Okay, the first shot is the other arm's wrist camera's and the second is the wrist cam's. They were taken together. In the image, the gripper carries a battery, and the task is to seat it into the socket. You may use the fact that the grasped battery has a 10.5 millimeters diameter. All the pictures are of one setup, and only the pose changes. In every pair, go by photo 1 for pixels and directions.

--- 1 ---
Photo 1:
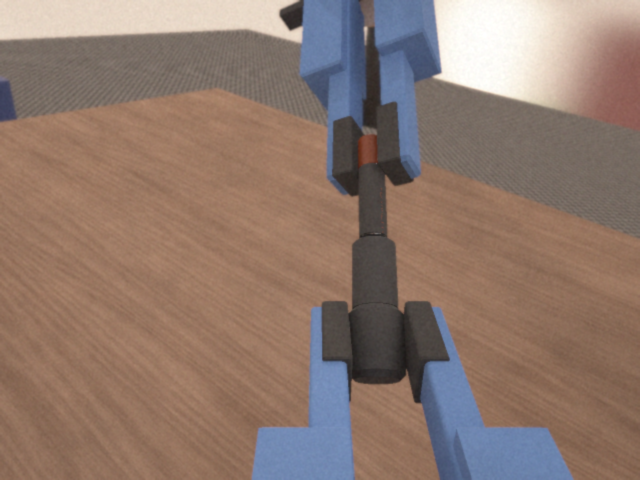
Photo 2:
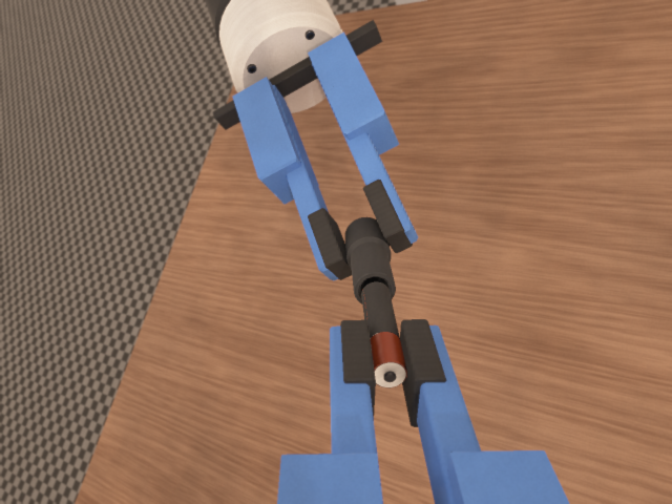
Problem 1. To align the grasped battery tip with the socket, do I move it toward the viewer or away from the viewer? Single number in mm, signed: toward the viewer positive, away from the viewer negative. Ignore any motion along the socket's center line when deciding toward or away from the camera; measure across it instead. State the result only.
-0.2
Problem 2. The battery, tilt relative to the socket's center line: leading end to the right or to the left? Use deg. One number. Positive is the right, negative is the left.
0
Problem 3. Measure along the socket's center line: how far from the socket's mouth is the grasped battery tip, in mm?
2.3 mm

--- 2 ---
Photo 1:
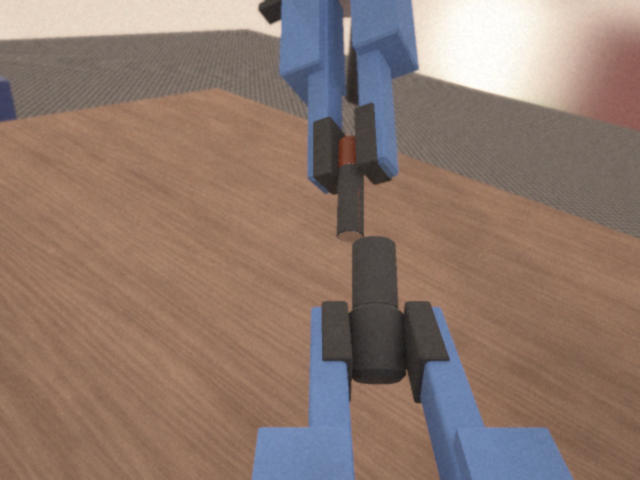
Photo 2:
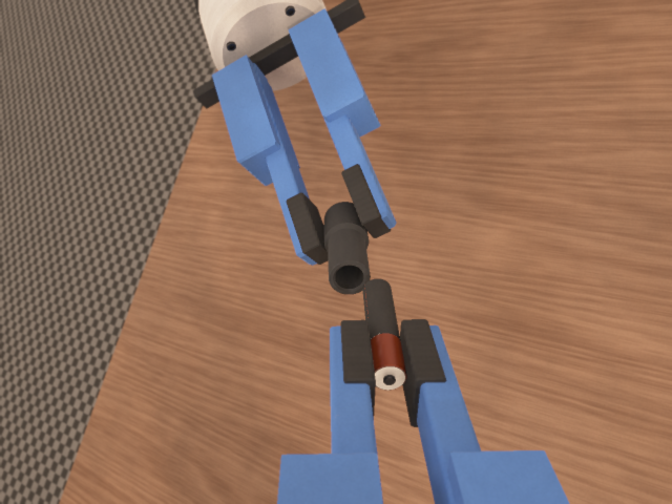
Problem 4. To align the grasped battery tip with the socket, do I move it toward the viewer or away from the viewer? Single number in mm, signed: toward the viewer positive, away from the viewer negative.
+4.9
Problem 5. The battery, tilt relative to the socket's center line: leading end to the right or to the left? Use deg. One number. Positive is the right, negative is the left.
-1
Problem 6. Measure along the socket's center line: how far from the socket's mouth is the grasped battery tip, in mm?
5.7 mm

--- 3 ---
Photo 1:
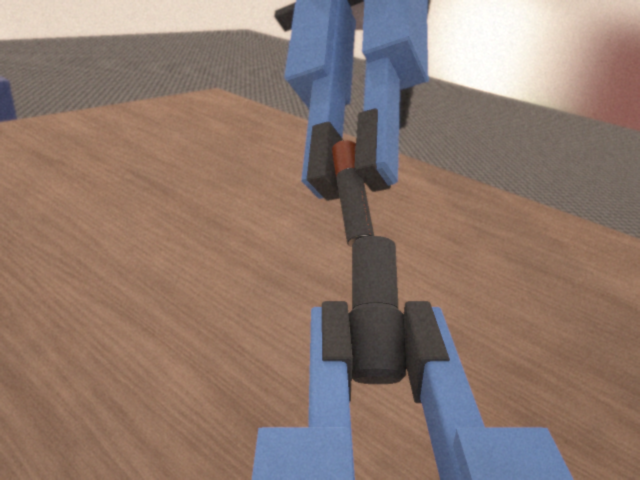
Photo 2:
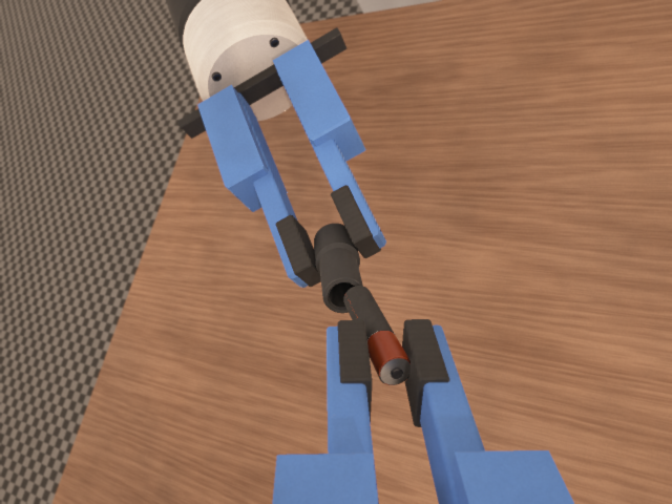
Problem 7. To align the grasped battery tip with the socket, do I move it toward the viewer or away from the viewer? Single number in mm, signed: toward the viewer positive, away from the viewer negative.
+1.4
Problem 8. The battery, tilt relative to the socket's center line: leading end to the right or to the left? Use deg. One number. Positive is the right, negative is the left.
+8
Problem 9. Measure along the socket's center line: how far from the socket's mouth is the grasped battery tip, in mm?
2.0 mm

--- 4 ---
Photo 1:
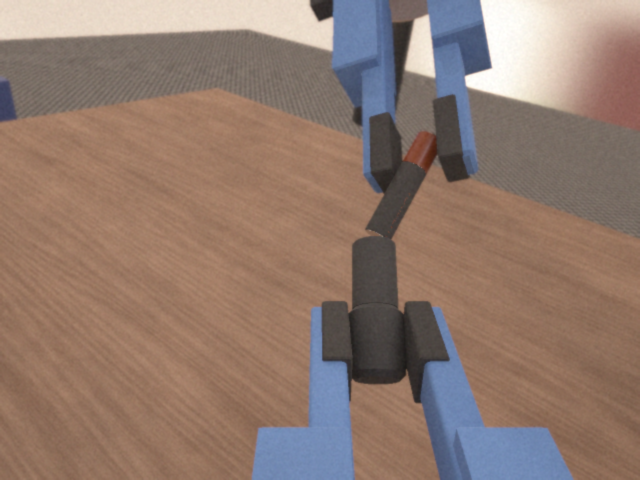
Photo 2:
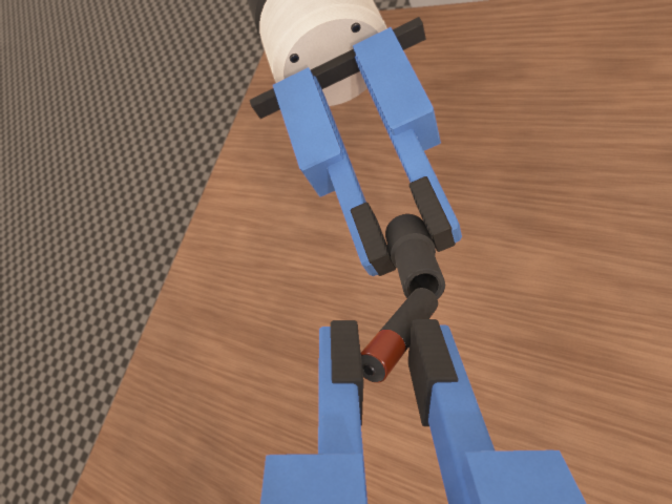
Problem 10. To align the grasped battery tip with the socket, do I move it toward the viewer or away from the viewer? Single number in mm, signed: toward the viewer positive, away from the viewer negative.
+2.4
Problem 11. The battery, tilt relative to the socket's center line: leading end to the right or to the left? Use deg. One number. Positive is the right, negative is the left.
-29
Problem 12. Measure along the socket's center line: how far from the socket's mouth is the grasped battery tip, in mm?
4.6 mm
